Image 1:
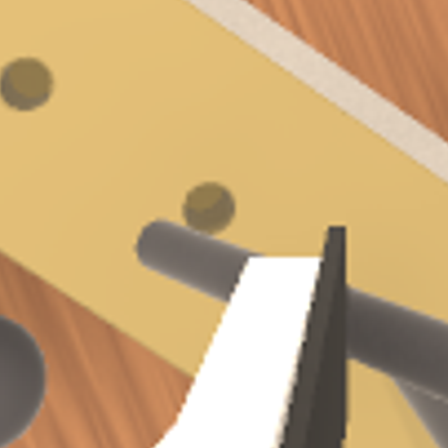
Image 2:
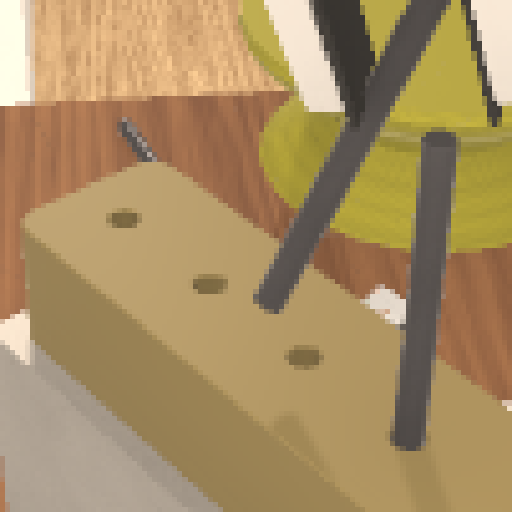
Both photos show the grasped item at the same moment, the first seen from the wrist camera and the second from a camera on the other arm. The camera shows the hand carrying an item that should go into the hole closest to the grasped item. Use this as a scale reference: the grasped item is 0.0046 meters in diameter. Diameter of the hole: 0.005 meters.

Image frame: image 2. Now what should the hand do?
Tilt the item's rear end 20° left and 4° farther from the camera, pivoting on its leading end. Move the item 5.4 mm right. Then guide it straight in.
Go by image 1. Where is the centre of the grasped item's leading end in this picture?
[158, 244]
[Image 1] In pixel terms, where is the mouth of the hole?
[209, 210]
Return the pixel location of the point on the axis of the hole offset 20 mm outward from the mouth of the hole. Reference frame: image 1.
[224, 247]
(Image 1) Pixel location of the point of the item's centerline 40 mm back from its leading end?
[379, 333]
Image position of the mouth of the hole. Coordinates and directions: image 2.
[304, 356]
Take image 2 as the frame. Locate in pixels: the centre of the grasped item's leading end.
[268, 302]
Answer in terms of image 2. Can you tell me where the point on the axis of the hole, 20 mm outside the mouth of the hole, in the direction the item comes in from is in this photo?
[310, 244]
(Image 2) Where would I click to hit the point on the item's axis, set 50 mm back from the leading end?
[415, 28]
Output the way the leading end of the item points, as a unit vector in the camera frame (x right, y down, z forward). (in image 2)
[-0.31, 0.62, 0.72]
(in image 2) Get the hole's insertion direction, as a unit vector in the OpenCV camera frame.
[0.02, 0.74, 0.68]
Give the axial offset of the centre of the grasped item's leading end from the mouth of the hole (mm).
9.8 mm
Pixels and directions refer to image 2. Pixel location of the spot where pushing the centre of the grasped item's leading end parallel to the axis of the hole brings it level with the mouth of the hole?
[266, 355]
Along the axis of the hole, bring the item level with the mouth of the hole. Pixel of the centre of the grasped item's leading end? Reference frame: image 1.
[155, 226]
